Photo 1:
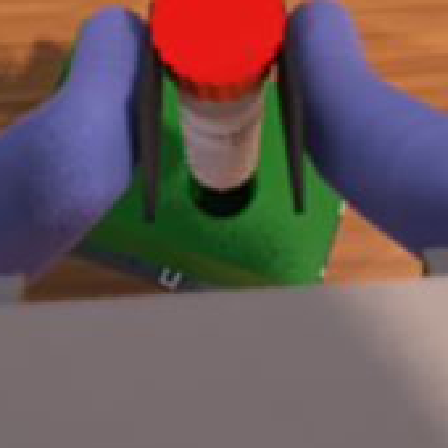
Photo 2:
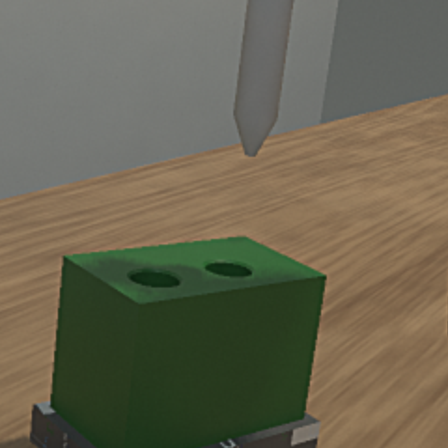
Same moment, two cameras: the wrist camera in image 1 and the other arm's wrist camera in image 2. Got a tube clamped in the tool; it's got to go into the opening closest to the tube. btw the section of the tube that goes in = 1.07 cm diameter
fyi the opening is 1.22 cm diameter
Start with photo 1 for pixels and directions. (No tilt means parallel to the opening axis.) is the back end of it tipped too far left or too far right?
left
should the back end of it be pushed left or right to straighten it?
right
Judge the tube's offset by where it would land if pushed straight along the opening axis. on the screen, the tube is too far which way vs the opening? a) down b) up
a
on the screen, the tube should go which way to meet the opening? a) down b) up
b
